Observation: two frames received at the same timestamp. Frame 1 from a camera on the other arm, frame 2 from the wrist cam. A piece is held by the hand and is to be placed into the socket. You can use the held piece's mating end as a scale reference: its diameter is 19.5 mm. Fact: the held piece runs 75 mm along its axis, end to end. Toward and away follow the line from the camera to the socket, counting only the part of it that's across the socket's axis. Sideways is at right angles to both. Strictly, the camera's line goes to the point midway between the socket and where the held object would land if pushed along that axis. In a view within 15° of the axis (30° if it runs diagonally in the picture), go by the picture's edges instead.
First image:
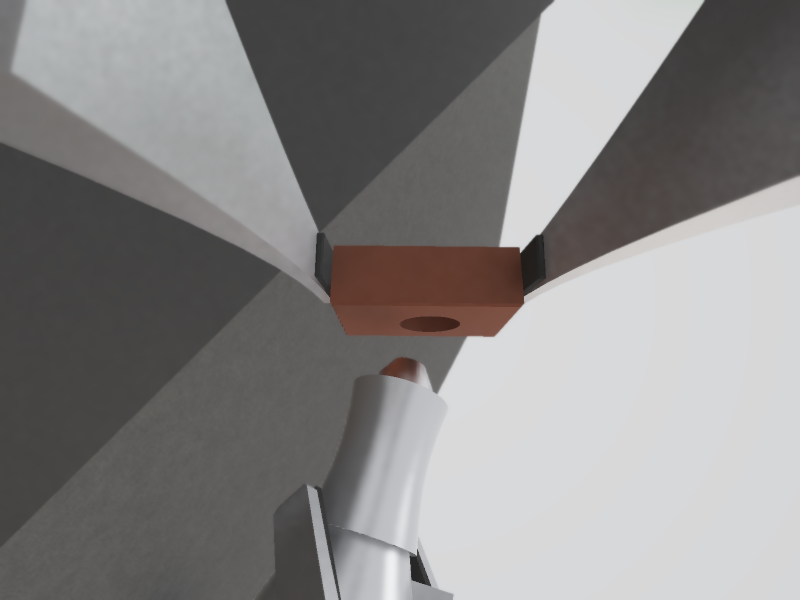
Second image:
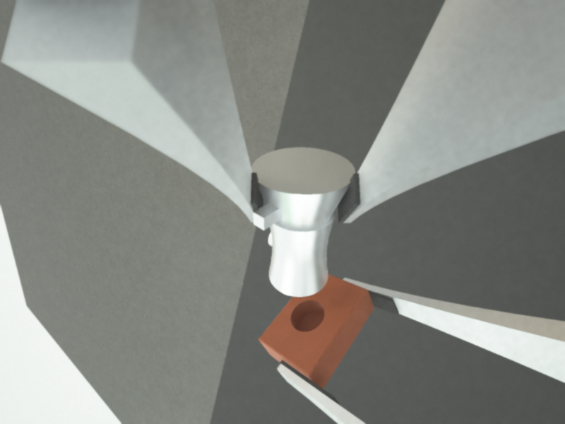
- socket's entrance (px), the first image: (429, 324)
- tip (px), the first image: (409, 365)
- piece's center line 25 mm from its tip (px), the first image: (388, 437)
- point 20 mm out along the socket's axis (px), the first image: (430, 386)
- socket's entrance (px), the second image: (307, 315)
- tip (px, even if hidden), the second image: (297, 288)
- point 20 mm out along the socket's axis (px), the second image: (295, 293)
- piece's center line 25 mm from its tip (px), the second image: (299, 255)
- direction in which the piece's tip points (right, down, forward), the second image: [0.00, 0.82, 0.57]
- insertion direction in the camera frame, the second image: [0.37, 0.76, 0.54]
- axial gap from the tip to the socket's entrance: 12.5 mm
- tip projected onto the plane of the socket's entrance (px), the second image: (304, 301)
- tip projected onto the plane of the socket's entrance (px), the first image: (409, 329)
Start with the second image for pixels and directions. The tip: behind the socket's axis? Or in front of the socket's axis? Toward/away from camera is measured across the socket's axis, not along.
behind
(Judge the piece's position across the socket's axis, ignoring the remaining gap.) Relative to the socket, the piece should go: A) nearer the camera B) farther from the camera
A
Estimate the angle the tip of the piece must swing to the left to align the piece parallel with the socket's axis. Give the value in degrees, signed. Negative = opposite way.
-20
